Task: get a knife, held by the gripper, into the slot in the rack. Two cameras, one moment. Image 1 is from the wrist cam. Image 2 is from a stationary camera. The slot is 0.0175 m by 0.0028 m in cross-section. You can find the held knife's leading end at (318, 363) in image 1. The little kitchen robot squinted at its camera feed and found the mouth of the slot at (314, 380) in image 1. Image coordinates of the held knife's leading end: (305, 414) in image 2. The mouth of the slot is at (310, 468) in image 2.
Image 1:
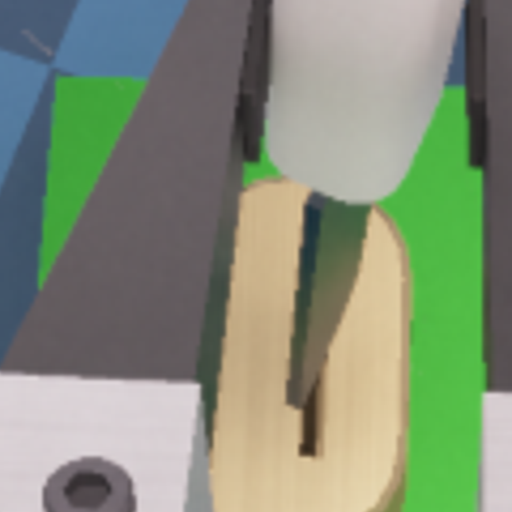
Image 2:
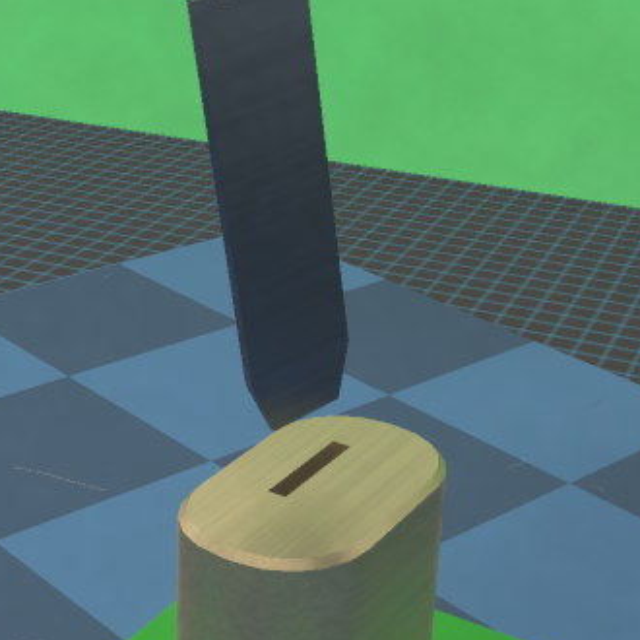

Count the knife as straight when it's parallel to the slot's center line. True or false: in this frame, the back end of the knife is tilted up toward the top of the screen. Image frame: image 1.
True
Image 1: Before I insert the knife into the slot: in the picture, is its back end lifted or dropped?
Lifted
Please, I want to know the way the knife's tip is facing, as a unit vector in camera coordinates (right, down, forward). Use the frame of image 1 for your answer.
[-0.10, 0.49, 0.87]
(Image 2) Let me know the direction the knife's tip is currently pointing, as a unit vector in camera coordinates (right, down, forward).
[0.13, 0.88, 0.46]
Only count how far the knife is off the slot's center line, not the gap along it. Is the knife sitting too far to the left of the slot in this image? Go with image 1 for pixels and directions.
No
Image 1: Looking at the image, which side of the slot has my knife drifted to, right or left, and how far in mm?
Right, 0.9 mm
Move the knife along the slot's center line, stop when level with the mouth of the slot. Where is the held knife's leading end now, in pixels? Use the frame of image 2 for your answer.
(302, 468)
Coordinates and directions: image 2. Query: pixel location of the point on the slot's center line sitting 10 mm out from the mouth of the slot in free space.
(313, 401)
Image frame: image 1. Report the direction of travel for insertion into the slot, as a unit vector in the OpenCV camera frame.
[-0.01, 0.35, 0.94]
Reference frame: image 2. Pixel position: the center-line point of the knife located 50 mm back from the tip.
(256, 57)
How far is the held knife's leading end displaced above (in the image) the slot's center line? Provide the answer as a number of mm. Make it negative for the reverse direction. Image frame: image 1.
0.6
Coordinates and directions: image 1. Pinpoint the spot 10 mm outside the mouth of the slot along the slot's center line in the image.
(309, 366)
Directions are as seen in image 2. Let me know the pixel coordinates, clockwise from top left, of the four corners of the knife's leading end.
(270, 430), (335, 396), (338, 398), (274, 432)
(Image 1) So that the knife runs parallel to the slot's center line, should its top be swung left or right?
left
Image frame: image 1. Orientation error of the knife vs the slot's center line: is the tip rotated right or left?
left
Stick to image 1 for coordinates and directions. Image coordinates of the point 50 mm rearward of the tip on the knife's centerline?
(346, 170)
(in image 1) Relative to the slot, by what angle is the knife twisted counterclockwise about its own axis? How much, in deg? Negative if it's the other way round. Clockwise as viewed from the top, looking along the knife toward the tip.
-21
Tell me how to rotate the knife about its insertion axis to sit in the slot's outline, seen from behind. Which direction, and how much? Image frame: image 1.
Counterclockwise, 21 degrees
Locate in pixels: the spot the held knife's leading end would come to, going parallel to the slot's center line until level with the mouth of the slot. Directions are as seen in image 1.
(322, 375)
